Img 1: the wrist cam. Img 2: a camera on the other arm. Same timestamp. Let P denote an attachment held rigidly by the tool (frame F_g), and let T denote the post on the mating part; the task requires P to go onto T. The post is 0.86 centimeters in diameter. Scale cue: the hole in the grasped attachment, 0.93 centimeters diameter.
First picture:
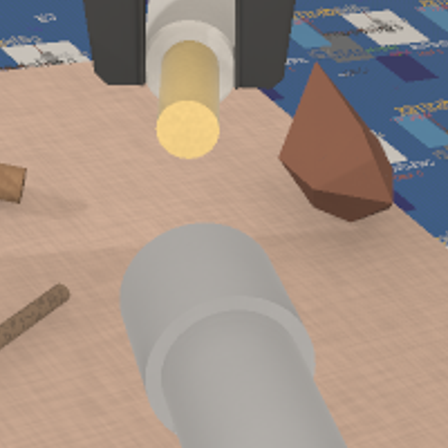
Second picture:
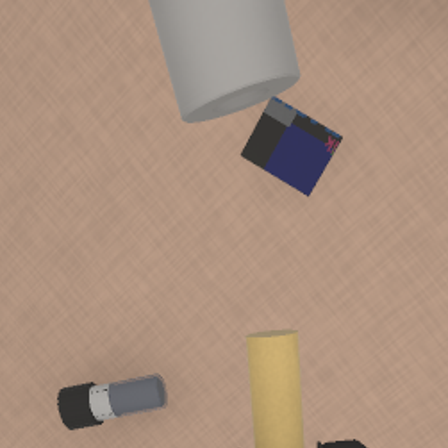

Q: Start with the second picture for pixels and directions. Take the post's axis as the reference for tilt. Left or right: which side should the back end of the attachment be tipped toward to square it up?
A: Right
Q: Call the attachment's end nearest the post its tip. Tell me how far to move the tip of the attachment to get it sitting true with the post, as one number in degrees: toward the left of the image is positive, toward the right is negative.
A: 10.9°
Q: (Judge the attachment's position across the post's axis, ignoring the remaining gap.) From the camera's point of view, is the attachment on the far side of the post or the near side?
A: The far side
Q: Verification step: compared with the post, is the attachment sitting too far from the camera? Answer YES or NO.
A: YES
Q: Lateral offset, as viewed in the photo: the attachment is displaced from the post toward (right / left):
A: Left
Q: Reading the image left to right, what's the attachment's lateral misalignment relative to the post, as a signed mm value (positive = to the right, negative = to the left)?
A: -2.3 mm
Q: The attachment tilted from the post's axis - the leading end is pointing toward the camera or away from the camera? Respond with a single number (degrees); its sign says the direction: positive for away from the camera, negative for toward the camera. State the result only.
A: 2.2
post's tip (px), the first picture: [187, 129]
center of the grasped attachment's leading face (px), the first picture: [198, 293]
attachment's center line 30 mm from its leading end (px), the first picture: [250, 418]
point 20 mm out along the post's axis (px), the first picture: [185, 190]
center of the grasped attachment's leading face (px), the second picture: [240, 100]
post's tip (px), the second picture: [271, 333]
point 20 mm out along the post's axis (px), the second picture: [262, 201]
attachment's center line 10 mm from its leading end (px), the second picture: [222, 28]
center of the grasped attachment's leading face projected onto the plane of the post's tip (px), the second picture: [257, 330]
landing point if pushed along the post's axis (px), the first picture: [201, 175]
